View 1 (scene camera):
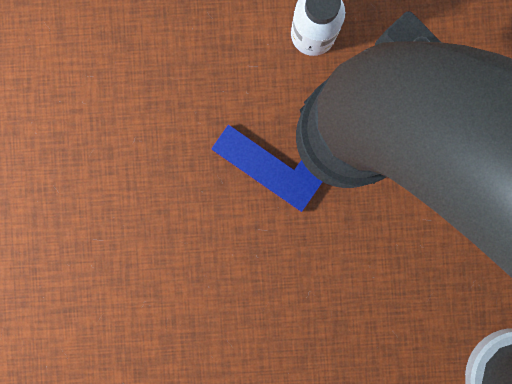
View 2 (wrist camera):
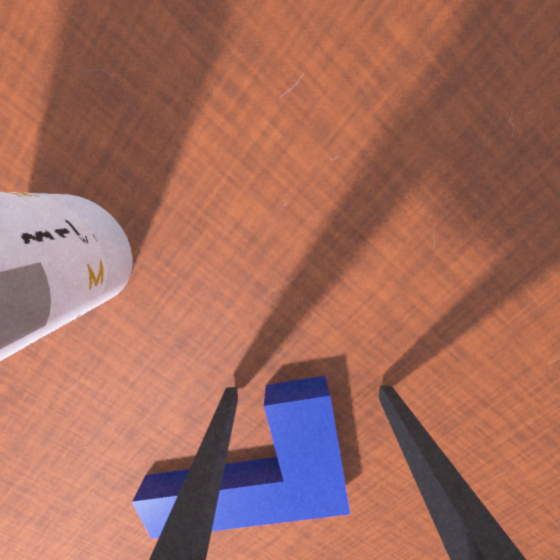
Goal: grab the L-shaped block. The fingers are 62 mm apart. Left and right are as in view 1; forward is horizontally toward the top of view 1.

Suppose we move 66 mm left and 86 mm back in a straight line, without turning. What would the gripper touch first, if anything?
The L-shaped block
